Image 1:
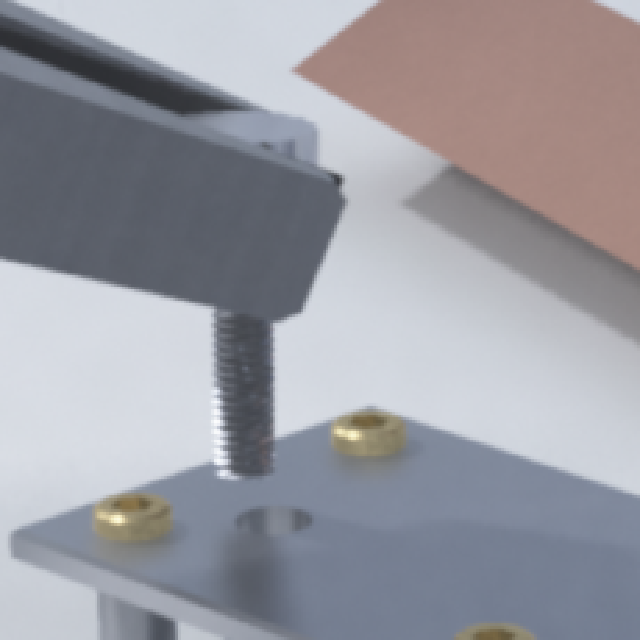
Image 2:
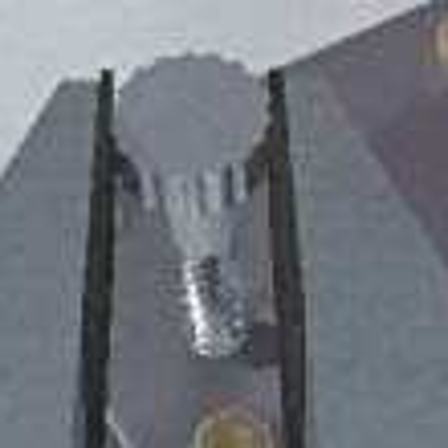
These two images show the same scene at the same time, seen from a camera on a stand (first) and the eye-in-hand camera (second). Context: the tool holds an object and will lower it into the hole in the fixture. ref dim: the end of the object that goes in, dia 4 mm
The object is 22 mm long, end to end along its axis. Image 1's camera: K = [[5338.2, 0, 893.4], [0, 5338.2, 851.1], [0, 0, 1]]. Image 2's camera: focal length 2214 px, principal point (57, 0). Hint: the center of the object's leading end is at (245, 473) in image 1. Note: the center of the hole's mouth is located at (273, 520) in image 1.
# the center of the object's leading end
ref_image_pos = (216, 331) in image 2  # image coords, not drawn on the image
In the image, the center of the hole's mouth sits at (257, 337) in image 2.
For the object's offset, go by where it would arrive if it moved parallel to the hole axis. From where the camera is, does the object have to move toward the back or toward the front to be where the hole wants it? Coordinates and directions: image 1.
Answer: front
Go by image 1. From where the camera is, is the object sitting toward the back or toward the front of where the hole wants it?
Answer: back
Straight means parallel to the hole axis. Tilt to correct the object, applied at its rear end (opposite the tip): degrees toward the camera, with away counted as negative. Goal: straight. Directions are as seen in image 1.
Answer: 5°
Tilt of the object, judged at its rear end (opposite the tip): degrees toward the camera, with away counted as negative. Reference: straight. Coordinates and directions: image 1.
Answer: -5°
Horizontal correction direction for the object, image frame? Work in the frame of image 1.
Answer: right
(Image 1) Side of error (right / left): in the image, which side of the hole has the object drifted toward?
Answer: Left
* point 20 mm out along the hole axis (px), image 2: (262, 159)
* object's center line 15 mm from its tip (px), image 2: (198, 191)
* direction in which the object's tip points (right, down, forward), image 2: [0.12, 0.68, 0.73]
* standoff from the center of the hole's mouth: 2.4 mm
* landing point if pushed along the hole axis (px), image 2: (216, 350)
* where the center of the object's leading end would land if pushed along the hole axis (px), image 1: (246, 507)
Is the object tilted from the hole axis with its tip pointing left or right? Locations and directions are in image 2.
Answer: right
